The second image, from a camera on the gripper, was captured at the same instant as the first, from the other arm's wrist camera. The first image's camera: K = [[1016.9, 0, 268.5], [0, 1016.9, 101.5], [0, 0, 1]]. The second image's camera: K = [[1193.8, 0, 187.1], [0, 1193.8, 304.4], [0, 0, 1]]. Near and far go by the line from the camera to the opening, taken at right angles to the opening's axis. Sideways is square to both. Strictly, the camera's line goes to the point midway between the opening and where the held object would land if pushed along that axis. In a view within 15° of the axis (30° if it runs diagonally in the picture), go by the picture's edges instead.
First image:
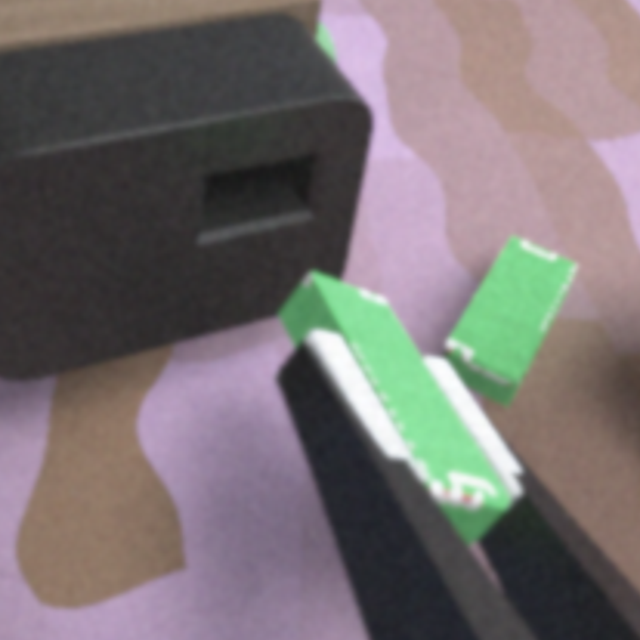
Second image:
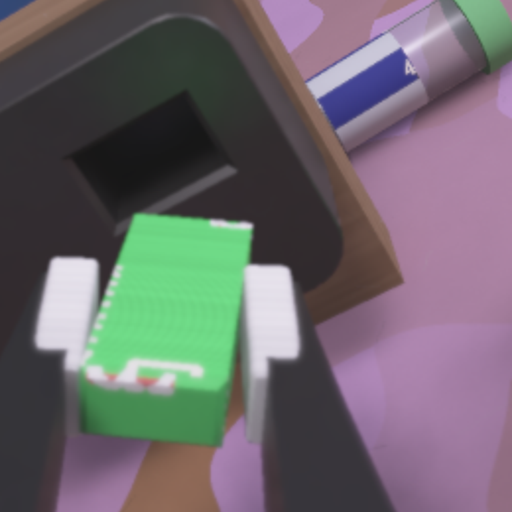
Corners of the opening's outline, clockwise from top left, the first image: (207, 180), (318, 157), (309, 214), (202, 238)

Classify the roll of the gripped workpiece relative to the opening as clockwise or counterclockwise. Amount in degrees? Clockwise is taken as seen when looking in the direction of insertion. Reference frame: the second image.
33° clockwise

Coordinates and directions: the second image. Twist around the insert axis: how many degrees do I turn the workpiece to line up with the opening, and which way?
33°, counterclockwise
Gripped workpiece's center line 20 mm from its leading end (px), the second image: (175, 312)

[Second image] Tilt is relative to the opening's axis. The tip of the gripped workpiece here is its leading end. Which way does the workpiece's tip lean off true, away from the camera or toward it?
Away

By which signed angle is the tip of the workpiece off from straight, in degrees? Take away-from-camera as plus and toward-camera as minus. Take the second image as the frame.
+2°

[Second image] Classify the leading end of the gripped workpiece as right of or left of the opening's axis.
Right

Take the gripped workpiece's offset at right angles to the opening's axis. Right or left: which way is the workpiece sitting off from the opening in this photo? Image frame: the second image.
right
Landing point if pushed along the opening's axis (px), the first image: (279, 218)
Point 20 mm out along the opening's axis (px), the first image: (308, 277)

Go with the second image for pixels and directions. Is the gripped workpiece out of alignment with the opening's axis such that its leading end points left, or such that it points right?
Right

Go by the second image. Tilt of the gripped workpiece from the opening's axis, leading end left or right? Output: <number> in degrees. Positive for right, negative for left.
7

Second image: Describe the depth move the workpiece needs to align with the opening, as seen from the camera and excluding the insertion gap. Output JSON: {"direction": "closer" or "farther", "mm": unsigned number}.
{"direction": "closer", "mm": 2.9}

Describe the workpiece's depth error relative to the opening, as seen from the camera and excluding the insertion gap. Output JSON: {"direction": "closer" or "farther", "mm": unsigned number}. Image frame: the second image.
{"direction": "farther", "mm": 2.9}
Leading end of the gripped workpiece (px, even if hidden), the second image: (192, 245)
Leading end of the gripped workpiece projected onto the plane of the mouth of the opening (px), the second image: (192, 183)
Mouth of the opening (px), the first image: (260, 198)

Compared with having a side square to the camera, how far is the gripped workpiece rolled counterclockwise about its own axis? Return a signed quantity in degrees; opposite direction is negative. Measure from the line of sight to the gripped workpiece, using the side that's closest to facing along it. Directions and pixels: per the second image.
10
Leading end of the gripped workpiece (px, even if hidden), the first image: (329, 302)
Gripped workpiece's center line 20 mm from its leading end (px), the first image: (379, 390)
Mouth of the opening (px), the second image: (149, 165)
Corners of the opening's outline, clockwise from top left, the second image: (70, 161), (184, 98), (227, 168), (116, 227)
